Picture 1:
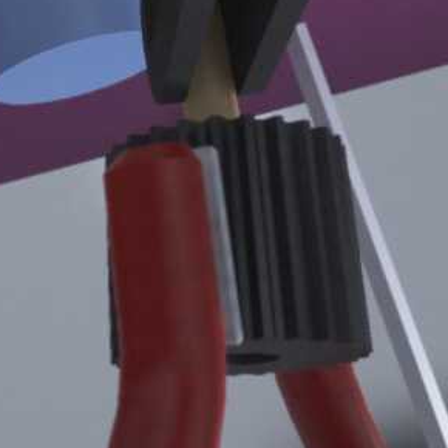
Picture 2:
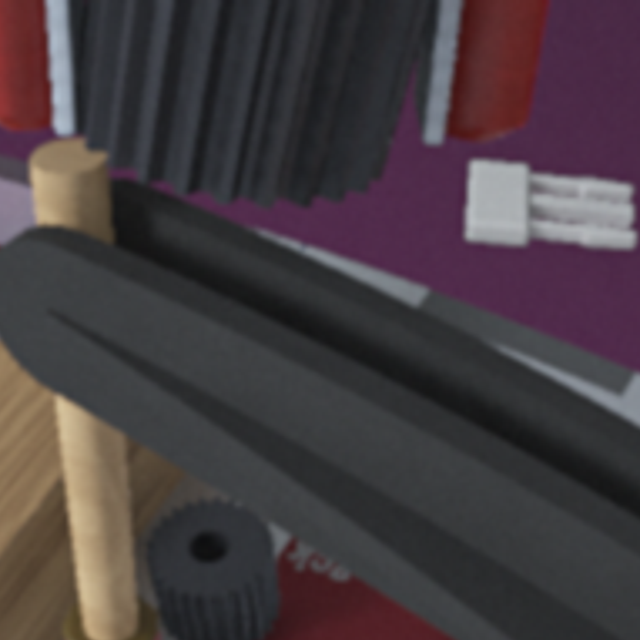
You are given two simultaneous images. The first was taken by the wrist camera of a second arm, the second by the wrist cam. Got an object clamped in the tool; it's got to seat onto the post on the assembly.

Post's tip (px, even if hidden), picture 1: (216,141)
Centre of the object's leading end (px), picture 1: (223,158)
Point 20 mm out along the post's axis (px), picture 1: (242,298)
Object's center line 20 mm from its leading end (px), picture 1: (237,340)
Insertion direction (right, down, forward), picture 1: [-0.12, -0.94, 0.31]
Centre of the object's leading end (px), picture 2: (230,131)
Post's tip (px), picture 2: (68,155)
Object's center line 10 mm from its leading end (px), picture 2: (251,27)
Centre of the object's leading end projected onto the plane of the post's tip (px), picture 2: (229,187)
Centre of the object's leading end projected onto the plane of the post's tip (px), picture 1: (215,110)

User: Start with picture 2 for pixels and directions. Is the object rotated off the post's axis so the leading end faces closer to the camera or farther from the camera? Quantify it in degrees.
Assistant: Closer, 1 degree

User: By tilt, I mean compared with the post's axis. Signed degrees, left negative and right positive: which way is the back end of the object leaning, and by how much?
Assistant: +9°

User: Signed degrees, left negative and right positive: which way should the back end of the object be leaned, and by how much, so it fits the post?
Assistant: -9°

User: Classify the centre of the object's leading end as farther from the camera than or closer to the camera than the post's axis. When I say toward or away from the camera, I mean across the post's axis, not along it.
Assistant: Closer

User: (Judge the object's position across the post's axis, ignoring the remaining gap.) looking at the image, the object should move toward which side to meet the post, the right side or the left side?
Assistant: the left side

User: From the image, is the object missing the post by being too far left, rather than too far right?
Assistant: No

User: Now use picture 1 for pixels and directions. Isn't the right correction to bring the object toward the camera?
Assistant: No

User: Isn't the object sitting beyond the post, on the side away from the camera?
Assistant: No

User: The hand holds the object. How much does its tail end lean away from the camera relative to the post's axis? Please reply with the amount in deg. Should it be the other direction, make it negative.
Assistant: -7
